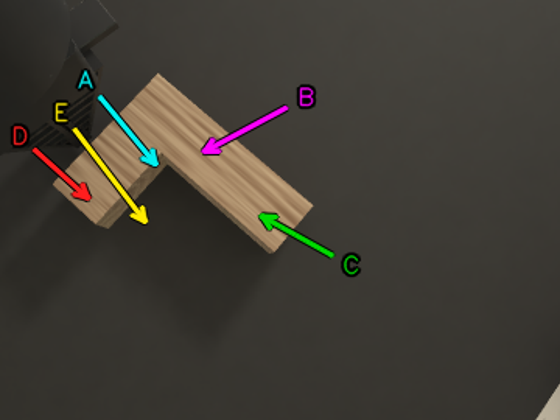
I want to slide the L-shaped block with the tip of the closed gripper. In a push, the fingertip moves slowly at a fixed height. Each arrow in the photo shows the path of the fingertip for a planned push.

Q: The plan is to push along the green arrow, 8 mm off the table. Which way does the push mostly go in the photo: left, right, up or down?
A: left

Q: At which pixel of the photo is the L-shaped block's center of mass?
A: (183, 167)

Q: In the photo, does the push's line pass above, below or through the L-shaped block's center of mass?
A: Through it

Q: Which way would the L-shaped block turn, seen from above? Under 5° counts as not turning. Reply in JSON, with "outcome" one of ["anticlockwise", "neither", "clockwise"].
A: {"outcome": "neither"}
